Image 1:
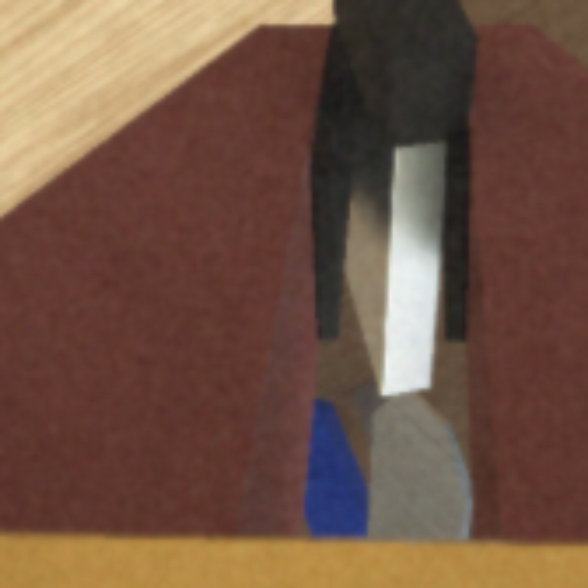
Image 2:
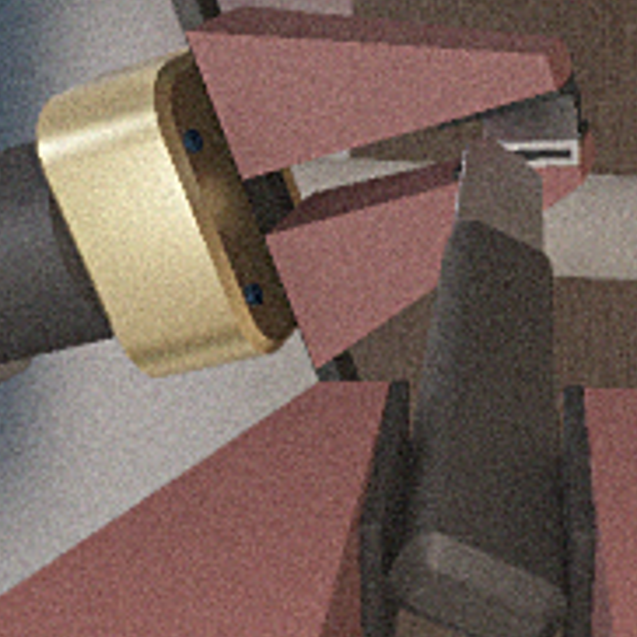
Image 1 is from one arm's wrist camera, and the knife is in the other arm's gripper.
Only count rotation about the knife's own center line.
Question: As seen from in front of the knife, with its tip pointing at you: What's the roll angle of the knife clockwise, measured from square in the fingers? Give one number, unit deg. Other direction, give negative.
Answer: -26
